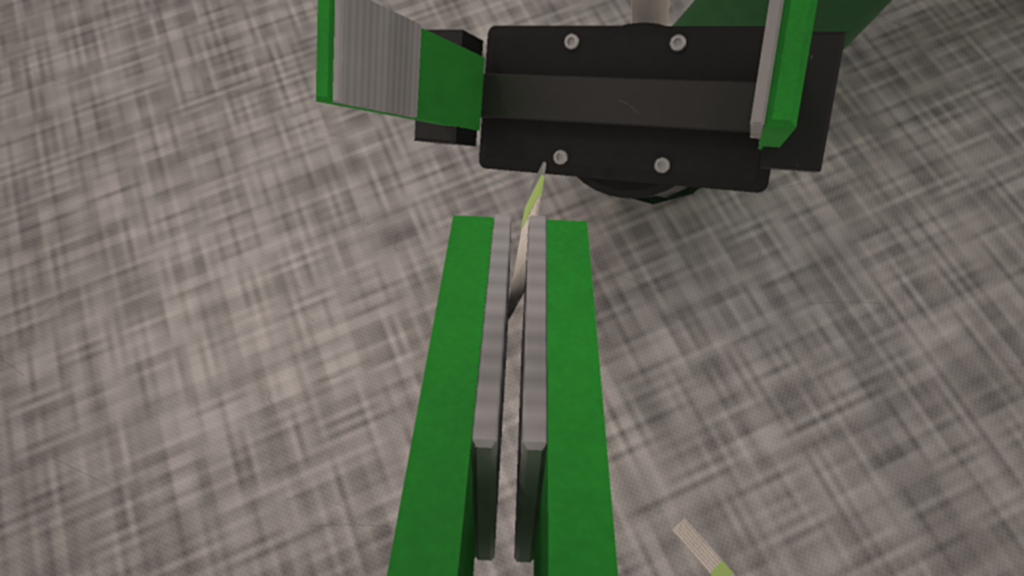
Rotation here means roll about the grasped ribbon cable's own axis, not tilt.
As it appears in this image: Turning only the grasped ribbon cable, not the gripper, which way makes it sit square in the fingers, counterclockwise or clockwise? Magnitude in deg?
counterclockwise, 19.4 degrees
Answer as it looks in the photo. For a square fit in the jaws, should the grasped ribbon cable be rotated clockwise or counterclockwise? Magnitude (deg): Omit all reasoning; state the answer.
counterclockwise, 19.4 degrees
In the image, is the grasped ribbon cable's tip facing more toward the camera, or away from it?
away
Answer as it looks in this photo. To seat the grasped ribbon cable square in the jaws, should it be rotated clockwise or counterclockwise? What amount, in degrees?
counterclockwise, 19.4 degrees
